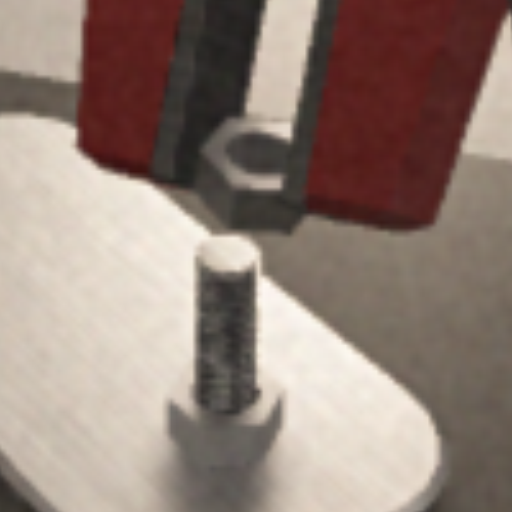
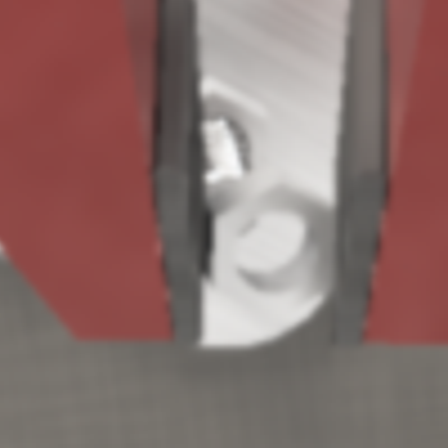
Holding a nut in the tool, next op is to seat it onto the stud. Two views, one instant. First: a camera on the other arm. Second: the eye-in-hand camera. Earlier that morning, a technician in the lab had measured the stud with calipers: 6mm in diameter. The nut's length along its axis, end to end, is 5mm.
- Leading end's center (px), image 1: (255, 199)
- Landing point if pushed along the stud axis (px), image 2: (256, 206)
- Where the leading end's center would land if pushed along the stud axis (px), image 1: (253, 259)
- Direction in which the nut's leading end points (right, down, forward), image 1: [-0.09, 0.84, 0.53]
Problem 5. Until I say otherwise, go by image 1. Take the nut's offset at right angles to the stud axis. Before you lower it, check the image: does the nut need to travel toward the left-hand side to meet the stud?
Yes
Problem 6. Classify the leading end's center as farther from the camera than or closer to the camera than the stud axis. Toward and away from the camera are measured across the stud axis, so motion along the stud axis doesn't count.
Closer
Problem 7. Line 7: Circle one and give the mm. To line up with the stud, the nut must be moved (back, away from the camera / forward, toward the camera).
Back, away from the camera, 1 mm
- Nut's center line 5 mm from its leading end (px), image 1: (262, 155)
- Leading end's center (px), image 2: (263, 232)
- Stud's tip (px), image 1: (228, 252)
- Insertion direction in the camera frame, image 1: [0.02, 0.87, 0.48]
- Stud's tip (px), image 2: (225, 207)
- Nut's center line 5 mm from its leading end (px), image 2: (276, 252)
